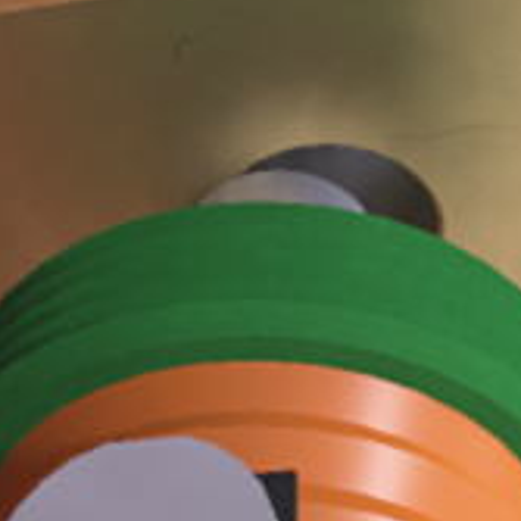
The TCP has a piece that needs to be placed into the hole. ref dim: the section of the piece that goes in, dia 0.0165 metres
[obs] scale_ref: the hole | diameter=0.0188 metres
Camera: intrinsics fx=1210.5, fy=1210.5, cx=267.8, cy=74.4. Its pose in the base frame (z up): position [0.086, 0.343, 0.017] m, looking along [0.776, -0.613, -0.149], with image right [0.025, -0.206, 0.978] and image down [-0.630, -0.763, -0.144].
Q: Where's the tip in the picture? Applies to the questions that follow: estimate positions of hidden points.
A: (280, 242)
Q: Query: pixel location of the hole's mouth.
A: (327, 234)
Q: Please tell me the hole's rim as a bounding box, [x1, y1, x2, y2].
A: [216, 148, 438, 311]
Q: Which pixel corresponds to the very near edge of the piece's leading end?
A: (280, 170)
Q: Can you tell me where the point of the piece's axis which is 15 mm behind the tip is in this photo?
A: (274, 378)
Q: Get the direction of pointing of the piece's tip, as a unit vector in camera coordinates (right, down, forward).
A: [0.04, -0.56, 0.83]
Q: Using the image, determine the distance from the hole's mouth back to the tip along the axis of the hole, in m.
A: 0.0004
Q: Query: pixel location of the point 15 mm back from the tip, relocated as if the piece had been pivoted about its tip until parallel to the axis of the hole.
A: (274, 383)
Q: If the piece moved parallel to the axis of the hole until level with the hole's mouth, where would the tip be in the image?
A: (280, 239)
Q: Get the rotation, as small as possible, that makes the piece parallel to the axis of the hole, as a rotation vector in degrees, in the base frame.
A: [0, 0, 2]
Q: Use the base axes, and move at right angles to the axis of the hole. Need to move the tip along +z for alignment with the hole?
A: Yes
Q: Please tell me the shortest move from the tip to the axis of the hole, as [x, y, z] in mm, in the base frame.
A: [0.0, -0.1, 4.0]
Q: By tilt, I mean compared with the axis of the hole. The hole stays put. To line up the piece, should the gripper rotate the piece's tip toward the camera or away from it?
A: Rotate the tip 2° toward the camera.
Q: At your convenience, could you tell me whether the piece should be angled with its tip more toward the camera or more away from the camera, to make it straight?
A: Toward
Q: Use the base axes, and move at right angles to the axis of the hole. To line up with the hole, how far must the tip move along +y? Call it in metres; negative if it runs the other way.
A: -0.0001
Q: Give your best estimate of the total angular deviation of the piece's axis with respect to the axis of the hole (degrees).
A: 2
